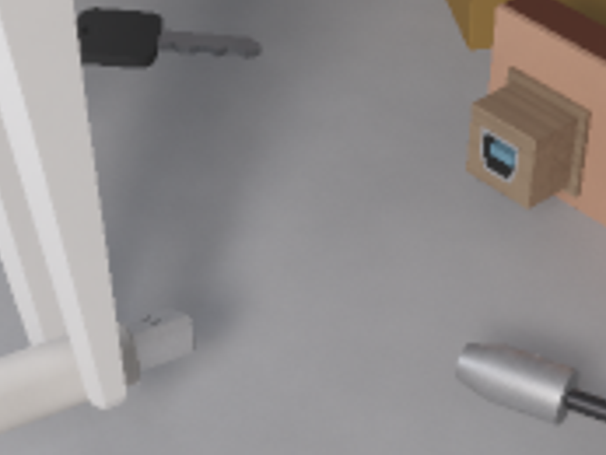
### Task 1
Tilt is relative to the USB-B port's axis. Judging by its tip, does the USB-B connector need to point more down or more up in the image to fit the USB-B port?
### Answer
up

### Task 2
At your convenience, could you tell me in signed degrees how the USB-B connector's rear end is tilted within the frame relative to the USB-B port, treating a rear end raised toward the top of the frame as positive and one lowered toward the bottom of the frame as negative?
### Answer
+8°

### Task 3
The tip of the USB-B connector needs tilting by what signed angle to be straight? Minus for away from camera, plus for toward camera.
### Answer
-3°

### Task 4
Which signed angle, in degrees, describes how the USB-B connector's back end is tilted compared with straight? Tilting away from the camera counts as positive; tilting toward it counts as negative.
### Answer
+3°

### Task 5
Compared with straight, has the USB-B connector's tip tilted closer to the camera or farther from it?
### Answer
Closer to the camera.
